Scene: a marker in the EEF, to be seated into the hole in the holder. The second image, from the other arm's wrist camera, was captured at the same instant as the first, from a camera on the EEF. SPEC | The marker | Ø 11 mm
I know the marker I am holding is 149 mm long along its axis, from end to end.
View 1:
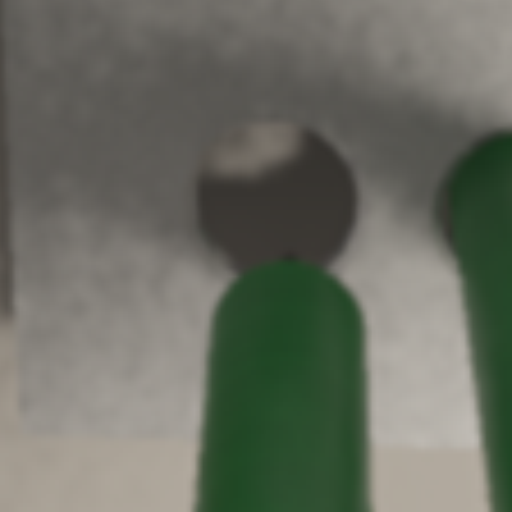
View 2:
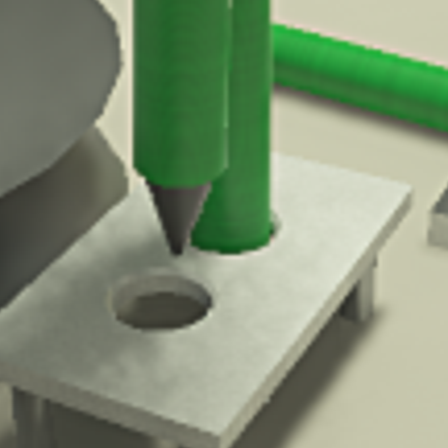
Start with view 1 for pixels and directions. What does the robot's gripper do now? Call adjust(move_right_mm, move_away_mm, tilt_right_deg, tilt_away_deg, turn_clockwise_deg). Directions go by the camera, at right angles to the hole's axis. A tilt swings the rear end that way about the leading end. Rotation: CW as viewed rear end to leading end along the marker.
adjust(-1.2, -1.7, 0, -3, 0)
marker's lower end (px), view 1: [290, 261]
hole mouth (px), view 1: [276, 209]
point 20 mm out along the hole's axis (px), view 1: [272, 304]
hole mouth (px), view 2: [161, 298]
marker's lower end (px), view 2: [176, 254]
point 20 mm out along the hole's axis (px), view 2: [156, 161]
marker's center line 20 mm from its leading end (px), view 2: [179, 114]
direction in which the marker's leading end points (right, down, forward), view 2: [0.03, 0.90, 0.43]
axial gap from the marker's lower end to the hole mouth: 6.5 mm
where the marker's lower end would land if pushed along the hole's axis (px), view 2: [177, 296]
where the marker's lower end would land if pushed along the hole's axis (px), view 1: [291, 232]
